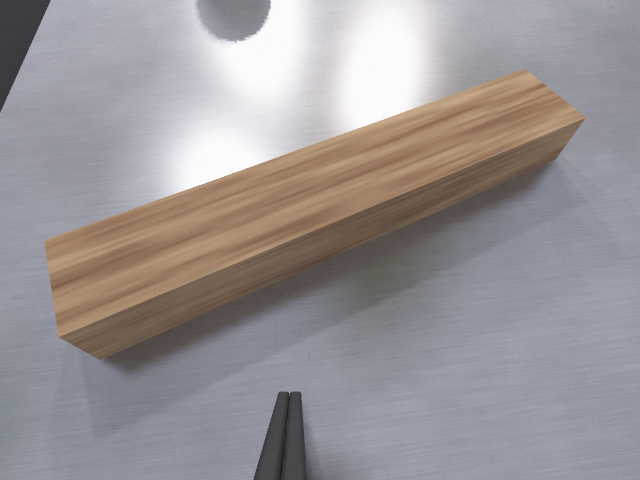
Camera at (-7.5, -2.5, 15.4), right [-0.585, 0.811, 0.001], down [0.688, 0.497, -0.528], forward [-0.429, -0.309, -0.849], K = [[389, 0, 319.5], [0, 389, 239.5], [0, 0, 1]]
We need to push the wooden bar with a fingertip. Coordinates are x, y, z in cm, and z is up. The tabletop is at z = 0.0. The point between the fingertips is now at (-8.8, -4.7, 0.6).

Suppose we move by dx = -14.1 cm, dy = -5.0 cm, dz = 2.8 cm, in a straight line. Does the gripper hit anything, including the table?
Yes.
